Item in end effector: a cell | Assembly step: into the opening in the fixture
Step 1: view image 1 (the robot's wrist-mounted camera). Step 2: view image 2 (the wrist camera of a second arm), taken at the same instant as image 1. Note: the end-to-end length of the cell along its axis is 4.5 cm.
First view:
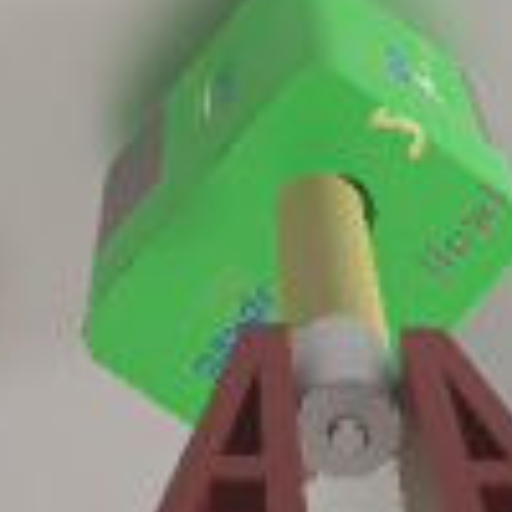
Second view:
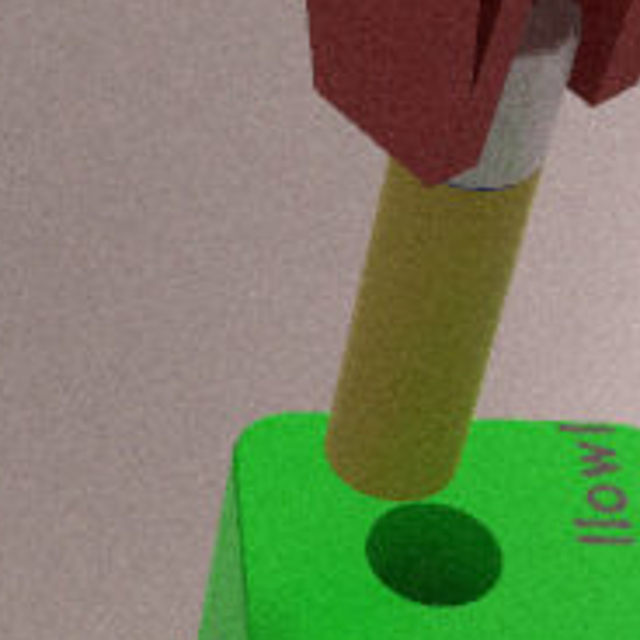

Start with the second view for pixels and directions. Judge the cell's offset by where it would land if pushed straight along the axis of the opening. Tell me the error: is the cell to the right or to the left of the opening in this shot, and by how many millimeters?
To the left, 5.2 millimeters
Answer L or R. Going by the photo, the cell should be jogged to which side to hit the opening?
R
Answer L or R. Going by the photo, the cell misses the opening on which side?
L
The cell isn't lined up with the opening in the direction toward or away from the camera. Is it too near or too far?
Too far
